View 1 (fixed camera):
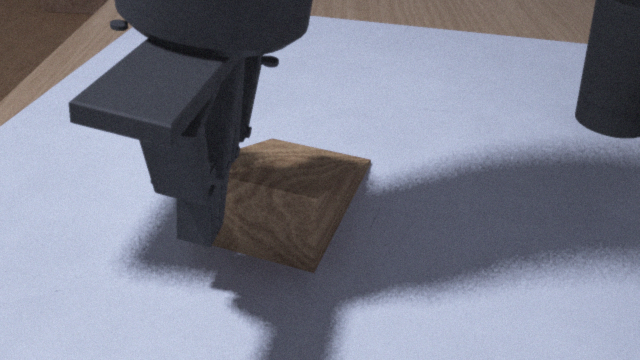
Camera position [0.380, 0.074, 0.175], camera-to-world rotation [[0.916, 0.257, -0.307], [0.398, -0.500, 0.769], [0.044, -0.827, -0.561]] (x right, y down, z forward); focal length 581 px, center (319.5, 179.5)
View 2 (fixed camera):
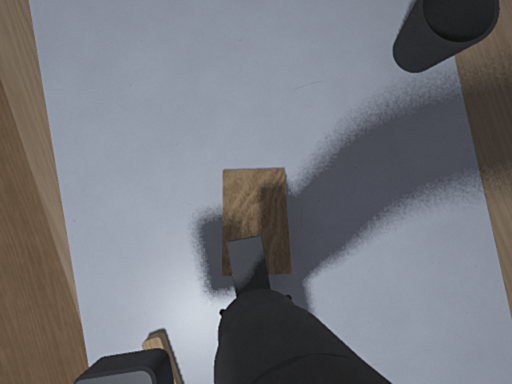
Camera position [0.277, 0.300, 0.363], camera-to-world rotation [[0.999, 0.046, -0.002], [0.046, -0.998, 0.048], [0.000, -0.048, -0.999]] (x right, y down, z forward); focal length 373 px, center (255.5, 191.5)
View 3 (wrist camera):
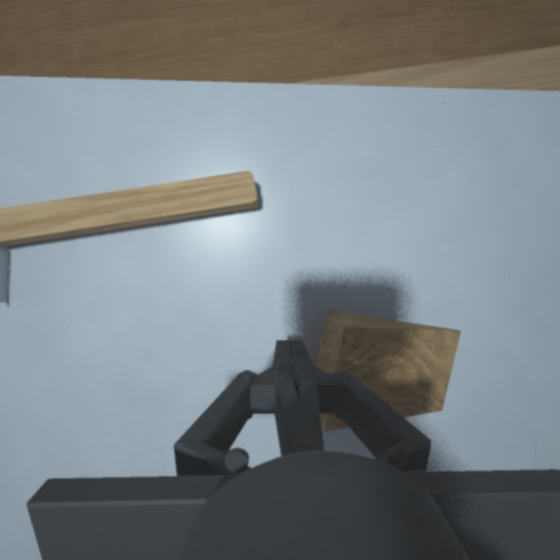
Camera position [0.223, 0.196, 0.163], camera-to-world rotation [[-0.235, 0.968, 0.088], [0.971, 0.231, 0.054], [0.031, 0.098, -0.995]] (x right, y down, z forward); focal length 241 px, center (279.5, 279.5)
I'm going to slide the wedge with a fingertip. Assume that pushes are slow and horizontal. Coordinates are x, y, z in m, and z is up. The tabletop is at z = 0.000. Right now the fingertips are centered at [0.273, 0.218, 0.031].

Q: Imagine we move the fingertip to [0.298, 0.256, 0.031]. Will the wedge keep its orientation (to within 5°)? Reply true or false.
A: false

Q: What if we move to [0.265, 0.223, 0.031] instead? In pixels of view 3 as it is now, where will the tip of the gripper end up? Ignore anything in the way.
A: [301, 338]

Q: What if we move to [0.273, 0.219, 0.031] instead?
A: [291, 351]

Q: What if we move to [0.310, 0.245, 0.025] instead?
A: [316, 412]

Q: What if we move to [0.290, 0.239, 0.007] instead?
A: [311, 367]

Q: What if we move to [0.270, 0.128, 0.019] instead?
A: [143, 305]

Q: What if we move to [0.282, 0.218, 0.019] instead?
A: [284, 356]
